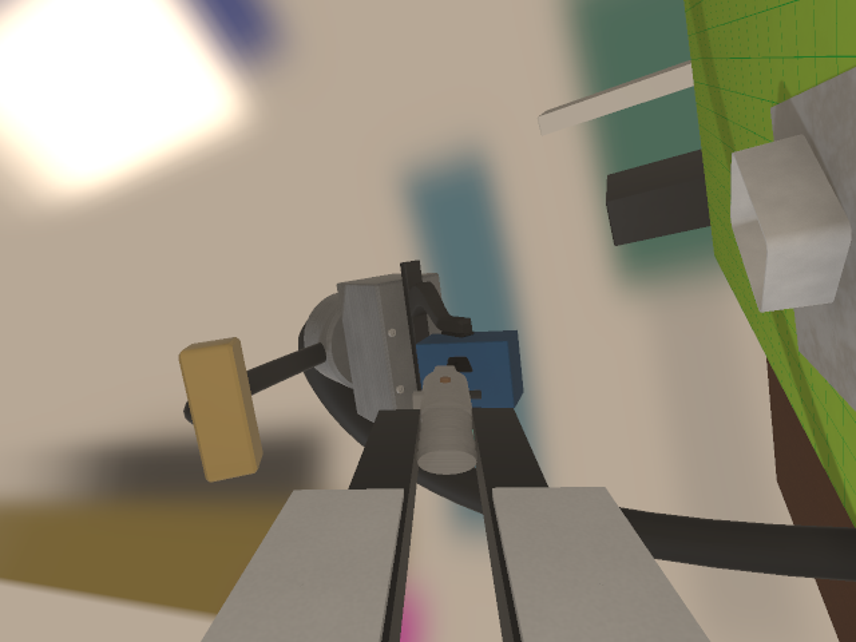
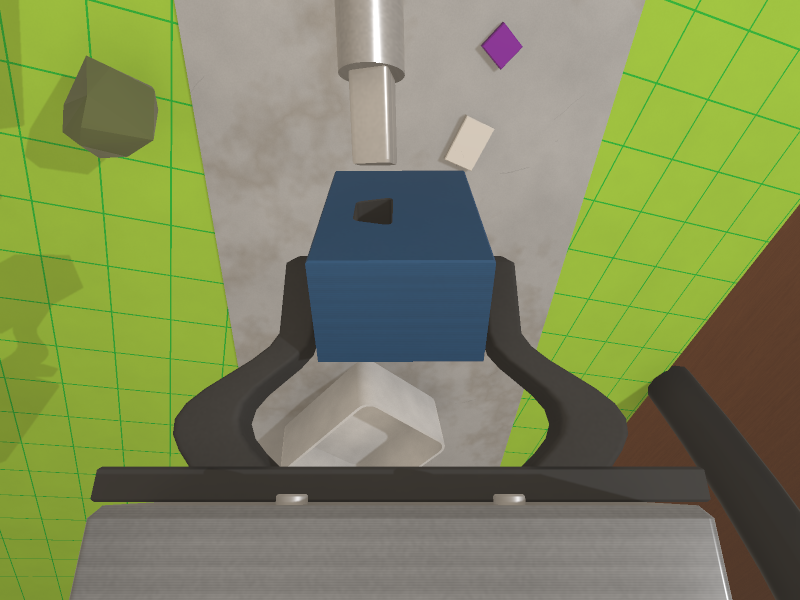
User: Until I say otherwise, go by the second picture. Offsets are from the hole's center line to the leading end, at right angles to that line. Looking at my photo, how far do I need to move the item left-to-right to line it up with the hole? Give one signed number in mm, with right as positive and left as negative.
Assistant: -0.6 mm
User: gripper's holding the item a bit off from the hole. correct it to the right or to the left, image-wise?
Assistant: to the left
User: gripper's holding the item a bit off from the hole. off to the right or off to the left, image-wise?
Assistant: to the right
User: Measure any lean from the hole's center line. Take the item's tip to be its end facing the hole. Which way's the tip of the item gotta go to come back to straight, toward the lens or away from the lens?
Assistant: Away
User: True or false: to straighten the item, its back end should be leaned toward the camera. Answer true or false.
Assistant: true
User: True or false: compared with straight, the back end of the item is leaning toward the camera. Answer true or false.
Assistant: false
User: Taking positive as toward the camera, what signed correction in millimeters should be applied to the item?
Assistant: -3.2 mm
